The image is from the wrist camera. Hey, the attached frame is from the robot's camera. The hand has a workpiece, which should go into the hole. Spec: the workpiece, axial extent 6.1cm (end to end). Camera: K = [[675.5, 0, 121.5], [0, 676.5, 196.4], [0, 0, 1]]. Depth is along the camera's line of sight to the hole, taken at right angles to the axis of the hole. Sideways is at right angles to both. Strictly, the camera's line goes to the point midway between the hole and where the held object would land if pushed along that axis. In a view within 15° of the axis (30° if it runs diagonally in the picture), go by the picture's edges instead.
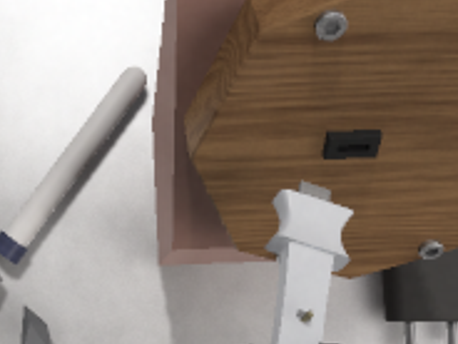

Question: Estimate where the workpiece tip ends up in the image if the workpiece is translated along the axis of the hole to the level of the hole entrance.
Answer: (302, 153)
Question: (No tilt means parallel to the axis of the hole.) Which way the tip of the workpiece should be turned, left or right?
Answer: It should be turned to the left.
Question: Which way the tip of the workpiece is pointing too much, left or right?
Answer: It points too much to the right.
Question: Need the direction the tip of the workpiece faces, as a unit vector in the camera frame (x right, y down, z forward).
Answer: [0.25, -0.80, 0.55]
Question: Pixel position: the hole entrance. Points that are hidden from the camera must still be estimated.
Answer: (353, 148)
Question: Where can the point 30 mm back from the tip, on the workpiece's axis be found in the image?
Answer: (300, 310)
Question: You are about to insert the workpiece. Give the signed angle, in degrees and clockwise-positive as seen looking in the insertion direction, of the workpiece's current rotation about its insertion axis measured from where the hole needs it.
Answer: +15°
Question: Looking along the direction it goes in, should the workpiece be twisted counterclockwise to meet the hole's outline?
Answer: Yes.
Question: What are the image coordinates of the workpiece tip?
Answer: (314, 187)
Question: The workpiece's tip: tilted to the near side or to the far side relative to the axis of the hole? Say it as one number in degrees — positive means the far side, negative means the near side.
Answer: -5
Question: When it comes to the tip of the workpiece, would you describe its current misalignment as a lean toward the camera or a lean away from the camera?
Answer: Toward
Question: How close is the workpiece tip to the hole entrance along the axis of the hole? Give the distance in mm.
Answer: 12 mm
